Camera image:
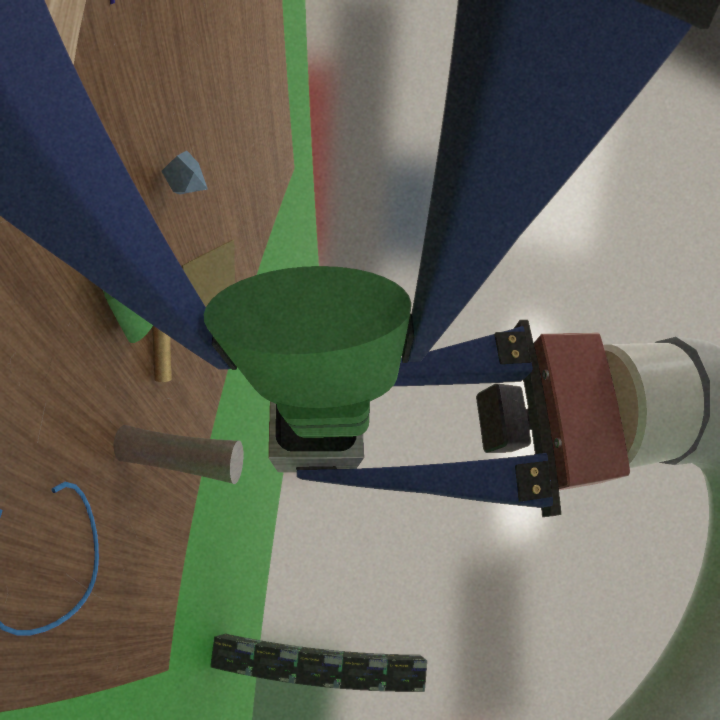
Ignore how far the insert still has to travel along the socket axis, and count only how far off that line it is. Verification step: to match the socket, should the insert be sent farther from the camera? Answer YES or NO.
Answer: NO
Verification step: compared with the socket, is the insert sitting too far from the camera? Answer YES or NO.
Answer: YES
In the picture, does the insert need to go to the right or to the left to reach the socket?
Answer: It needs to go to the left.
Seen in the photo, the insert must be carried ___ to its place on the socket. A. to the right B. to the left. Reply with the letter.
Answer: B
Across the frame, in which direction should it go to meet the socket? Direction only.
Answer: left
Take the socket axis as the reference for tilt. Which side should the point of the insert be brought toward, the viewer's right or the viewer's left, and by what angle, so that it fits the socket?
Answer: The viewer's left, 7°
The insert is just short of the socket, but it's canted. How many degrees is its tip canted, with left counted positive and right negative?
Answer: -7°
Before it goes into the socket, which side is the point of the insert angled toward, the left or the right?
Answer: It's angled toward the right.
